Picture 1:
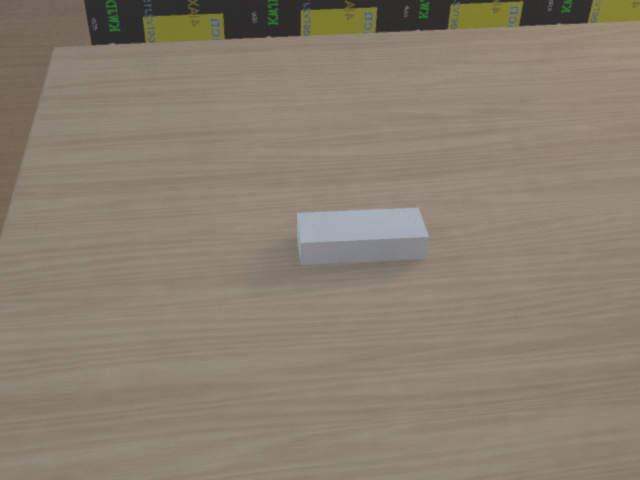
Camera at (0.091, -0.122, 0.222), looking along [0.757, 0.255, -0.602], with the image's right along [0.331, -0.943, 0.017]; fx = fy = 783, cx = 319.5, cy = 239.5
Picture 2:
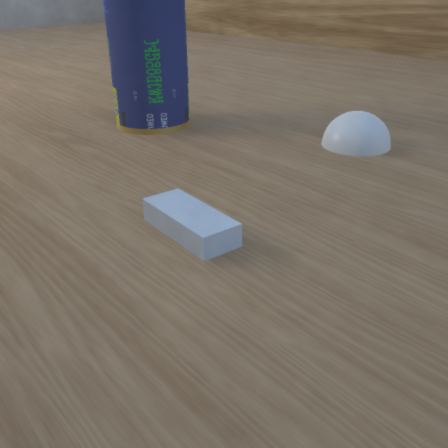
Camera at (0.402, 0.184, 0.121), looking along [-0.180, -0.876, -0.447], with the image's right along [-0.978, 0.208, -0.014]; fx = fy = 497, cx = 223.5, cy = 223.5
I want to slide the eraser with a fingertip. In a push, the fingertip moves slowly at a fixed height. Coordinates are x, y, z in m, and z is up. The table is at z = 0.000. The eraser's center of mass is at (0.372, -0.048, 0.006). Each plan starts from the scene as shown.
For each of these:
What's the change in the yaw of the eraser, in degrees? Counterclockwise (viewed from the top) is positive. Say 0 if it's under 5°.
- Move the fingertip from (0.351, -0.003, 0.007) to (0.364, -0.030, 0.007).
0
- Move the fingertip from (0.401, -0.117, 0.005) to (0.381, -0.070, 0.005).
0
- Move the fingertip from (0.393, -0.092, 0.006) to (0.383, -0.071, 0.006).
0
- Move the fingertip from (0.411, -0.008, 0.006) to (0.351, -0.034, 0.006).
45
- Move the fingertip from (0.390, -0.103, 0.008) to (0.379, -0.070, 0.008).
0
